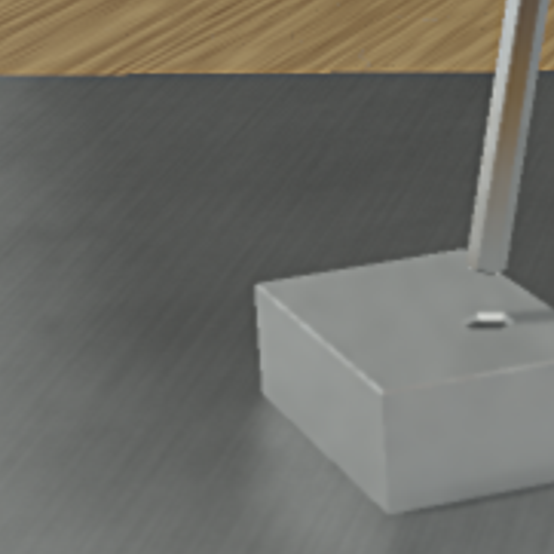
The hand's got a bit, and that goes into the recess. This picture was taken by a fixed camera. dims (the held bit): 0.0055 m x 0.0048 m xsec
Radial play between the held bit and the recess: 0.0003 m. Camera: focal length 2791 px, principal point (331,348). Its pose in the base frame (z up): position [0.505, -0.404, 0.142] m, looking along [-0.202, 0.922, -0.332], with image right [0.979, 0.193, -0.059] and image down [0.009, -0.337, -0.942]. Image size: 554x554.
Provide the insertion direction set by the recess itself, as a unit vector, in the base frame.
[0.00, 0.00, -1.00]
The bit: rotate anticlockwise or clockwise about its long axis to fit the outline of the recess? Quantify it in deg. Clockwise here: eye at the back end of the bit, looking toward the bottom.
Unclear from this view: somewhere between 20° clockwise and 16° anticlockwise. A closer look or another angle would help.
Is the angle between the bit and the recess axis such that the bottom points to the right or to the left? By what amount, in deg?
left, 11°
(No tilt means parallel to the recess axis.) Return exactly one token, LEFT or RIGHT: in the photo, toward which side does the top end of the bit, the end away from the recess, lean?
RIGHT
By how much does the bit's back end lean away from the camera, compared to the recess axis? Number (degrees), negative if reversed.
-1
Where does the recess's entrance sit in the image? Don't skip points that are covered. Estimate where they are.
(487,321)
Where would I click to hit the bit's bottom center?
(485,268)
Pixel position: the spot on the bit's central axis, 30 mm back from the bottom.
(519,56)
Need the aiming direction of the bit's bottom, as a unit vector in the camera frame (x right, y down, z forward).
[-0.13, 0.93, 0.35]
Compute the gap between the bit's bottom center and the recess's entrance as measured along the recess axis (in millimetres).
7.7 mm
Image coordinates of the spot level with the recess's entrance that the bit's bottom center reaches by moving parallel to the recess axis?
(487,321)
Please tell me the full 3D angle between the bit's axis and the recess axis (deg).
11°
